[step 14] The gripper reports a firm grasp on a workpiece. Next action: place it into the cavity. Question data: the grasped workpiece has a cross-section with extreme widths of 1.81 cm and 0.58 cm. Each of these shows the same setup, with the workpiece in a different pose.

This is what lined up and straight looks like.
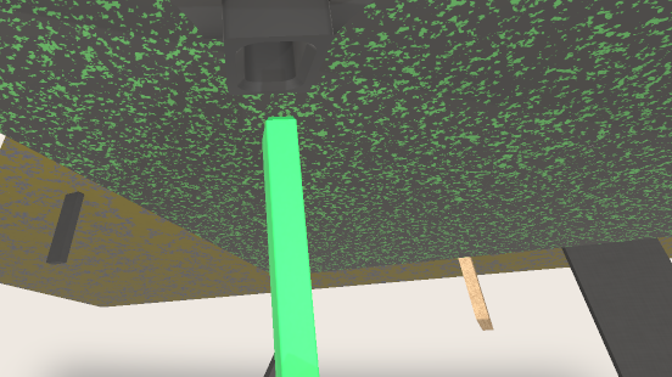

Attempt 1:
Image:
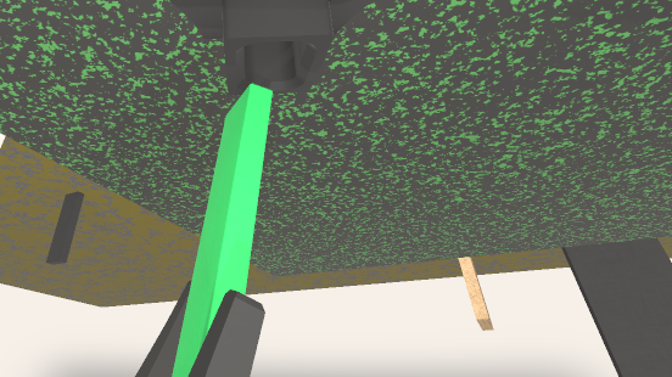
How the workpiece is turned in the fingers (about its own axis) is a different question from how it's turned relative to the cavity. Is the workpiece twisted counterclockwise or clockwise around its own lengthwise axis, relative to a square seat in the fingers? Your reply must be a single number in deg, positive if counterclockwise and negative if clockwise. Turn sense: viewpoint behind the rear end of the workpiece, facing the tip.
1

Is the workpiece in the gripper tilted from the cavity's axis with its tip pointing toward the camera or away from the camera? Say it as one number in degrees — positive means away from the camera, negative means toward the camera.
16

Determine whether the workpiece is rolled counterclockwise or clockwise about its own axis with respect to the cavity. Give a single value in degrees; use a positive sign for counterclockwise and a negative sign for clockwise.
-21

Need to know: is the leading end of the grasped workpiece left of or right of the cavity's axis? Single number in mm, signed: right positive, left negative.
-6.3
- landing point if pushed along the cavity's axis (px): [247, 92]
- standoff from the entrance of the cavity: 2.5 mm

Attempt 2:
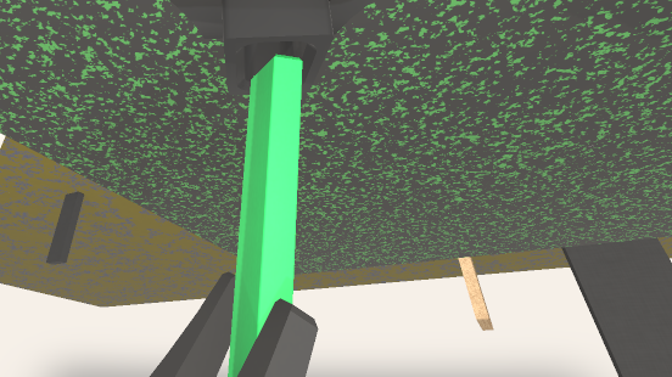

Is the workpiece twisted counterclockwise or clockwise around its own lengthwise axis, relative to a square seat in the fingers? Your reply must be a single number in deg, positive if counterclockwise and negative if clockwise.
10

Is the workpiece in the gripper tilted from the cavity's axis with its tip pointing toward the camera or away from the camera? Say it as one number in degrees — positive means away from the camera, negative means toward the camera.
-4

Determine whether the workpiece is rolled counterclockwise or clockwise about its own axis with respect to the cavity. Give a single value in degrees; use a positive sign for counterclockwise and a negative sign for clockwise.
-14

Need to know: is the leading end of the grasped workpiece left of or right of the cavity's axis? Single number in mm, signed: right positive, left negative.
0.4
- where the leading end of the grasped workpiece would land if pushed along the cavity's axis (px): [274, 62]
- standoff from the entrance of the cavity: 1.3 mm

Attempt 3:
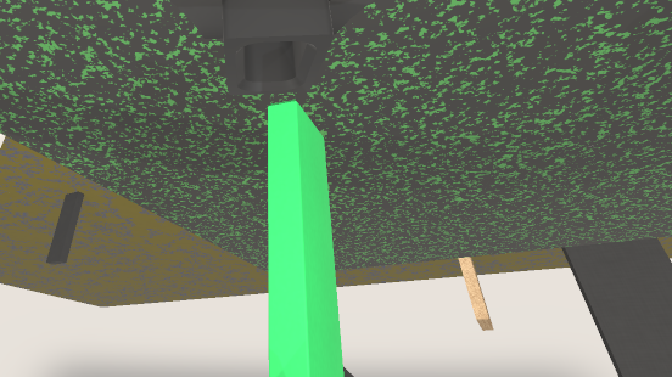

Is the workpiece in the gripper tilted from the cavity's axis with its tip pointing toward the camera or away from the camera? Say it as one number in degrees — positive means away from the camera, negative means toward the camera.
11

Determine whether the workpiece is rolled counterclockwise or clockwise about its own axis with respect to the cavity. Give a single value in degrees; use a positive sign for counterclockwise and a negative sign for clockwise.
25

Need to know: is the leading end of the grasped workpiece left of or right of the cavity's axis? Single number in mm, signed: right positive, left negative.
4.2
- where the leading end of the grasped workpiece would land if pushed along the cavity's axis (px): [292, 61]
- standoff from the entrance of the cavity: 12.8 mm
